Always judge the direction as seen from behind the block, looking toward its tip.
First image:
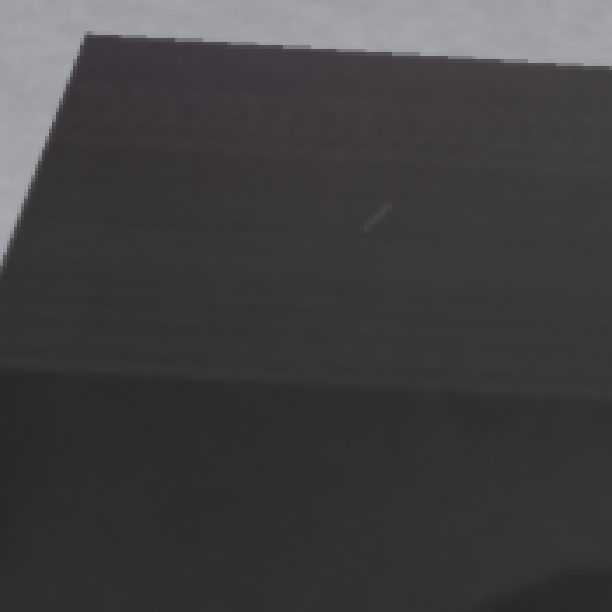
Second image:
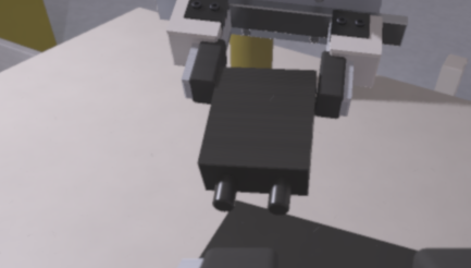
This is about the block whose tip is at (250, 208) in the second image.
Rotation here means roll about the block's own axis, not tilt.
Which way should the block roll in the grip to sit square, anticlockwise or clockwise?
Anticlockwise

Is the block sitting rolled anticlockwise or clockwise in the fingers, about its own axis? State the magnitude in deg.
Clockwise, 4°
